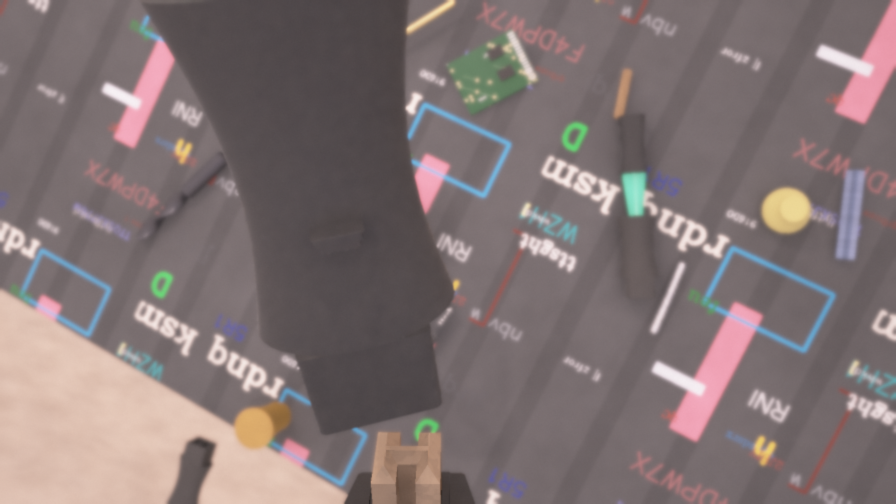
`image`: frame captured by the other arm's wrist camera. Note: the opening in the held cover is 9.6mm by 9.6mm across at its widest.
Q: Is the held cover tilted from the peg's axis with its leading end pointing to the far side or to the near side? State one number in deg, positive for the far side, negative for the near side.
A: 3

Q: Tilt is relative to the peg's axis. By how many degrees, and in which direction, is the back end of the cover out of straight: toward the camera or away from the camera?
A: 3°, toward the camera

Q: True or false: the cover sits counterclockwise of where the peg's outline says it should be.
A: True.

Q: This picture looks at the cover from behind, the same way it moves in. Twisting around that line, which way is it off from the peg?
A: Counterclockwise.

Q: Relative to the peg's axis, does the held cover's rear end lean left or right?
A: left

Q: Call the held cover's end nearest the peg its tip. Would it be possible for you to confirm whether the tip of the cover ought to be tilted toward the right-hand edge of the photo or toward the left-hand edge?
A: It ought to be tilted toward the left-hand edge.
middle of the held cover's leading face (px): (375, 380)
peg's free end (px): (407, 448)
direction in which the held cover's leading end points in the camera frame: [0.11, 0.83, 0.54]
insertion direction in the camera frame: [0.00, 0.87, 0.49]
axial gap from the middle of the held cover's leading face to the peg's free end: 12.6 mm
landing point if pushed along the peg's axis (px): (380, 453)
